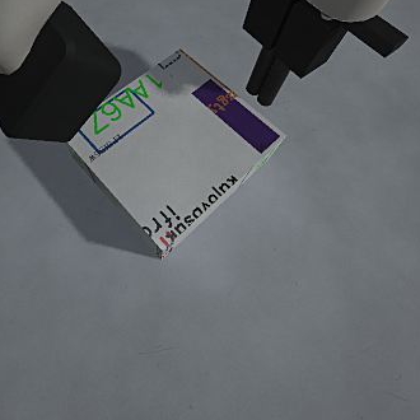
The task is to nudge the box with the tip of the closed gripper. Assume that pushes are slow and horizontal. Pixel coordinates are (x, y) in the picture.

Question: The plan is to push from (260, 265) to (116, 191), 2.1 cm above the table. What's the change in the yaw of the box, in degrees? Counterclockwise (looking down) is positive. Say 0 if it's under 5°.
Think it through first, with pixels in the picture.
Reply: In the picture, it goes mostly left.
The center of mass is at (171, 146). Projected to the push's height, it's at (172, 141).
The push's line passes below the center of mass.
Pushing left, below the center of mass, turns it clockwise.
Answer: -39
